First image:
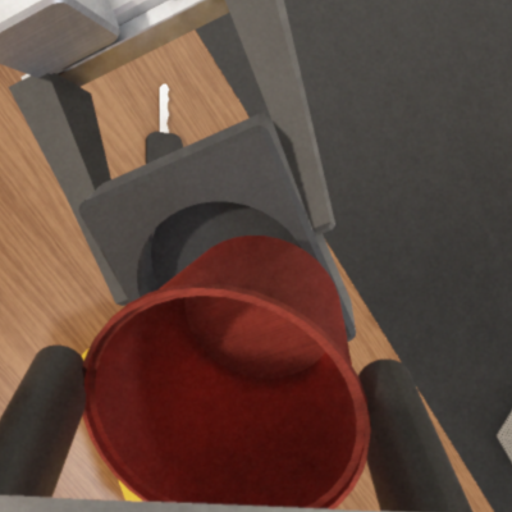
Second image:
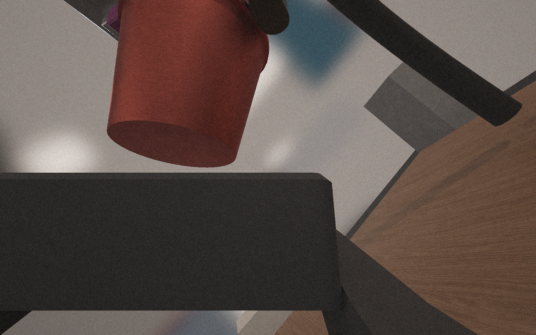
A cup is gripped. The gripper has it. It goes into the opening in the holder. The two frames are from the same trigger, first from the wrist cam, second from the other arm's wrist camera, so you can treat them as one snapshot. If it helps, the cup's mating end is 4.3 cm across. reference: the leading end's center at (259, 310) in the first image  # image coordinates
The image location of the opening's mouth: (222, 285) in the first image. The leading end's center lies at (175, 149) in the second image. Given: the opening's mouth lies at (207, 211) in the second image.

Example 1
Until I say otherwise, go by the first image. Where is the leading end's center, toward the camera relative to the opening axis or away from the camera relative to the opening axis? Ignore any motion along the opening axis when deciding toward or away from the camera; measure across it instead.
Toward
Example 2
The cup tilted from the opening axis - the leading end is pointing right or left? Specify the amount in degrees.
Right, 6.1°
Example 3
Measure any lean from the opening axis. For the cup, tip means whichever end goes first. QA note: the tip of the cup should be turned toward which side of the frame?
Left
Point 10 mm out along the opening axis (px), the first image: (218, 300)
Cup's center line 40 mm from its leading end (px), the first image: (225, 400)
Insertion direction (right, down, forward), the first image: [0.12, -0.38, 0.92]
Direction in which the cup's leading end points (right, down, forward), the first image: [0.22, -0.37, 0.90]
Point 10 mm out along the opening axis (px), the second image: (209, 181)
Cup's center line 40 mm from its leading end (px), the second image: (195, 56)
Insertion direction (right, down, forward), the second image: [0.00, 0.94, -0.34]
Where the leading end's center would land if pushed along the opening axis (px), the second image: (167, 212)
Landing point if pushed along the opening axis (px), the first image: (264, 274)
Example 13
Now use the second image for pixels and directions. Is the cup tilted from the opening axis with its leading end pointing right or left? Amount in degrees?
Left, 4.3°
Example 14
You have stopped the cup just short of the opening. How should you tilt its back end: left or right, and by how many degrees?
Left, 4.3°
